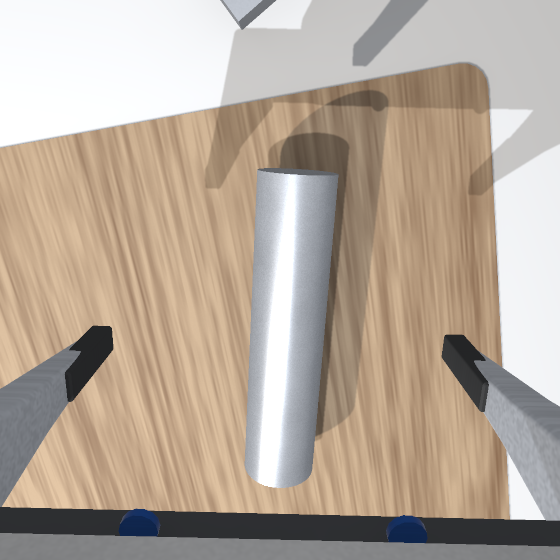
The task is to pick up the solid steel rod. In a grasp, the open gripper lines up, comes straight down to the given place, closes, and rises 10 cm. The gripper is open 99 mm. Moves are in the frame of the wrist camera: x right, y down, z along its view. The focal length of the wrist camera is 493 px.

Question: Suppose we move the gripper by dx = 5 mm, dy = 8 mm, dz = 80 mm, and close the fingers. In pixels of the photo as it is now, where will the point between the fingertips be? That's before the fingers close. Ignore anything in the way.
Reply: (288, 336)

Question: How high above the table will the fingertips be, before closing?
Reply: 16 mm

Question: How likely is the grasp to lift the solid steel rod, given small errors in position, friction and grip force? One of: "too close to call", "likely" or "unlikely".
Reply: too close to call

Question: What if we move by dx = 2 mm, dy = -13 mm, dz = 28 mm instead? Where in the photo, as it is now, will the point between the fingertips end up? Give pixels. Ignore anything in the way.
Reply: (282, 294)

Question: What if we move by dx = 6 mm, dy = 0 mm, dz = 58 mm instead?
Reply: (293, 324)

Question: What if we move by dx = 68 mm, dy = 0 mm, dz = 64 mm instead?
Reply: (437, 323)

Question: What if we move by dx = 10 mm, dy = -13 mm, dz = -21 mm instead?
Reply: (315, 300)

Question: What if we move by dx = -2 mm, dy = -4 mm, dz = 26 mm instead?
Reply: (272, 320)

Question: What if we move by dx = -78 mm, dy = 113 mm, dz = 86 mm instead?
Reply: (115, 556)

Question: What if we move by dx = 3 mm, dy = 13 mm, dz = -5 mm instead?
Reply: (288, 388)
